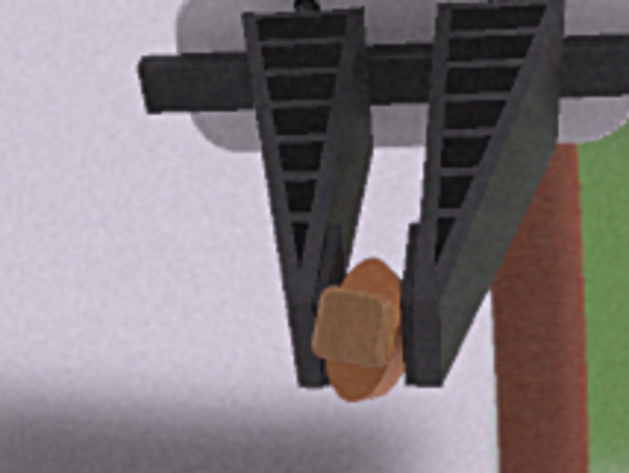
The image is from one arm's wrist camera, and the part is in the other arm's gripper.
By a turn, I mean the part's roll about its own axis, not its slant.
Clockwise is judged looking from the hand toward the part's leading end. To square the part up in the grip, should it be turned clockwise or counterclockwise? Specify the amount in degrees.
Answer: Clockwise, 11°

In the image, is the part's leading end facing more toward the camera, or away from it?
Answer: Toward
